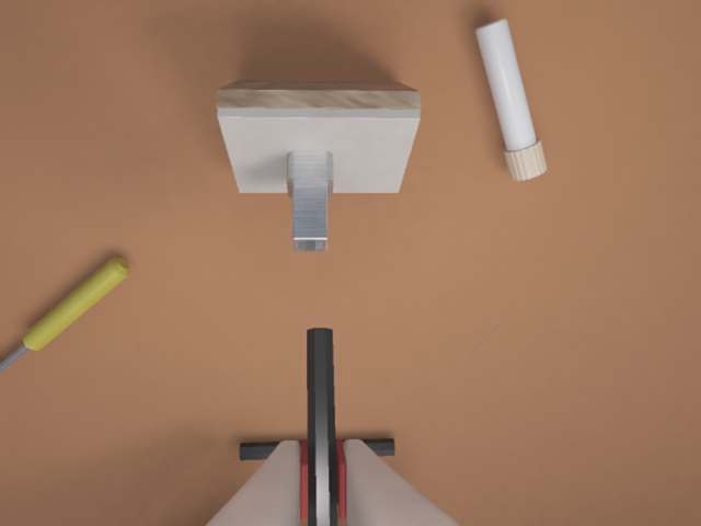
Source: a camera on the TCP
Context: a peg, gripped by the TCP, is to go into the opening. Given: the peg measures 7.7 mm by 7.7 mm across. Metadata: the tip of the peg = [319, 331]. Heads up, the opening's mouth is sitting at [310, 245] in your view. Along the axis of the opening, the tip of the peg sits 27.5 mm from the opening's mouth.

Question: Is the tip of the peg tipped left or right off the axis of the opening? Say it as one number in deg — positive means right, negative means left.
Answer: -1
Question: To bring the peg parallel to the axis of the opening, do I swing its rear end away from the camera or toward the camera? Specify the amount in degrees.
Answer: away, 3°
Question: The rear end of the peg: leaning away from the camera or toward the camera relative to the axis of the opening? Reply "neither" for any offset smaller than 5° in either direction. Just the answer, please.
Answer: neither
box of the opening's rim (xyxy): [296, 240, 323, 250]
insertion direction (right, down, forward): [-0.02, -0.94, 0.34]
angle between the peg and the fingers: 67°
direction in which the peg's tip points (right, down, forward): [-0.03, -0.92, 0.39]
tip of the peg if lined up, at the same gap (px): [310, 331]
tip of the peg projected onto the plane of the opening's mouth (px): [319, 244]
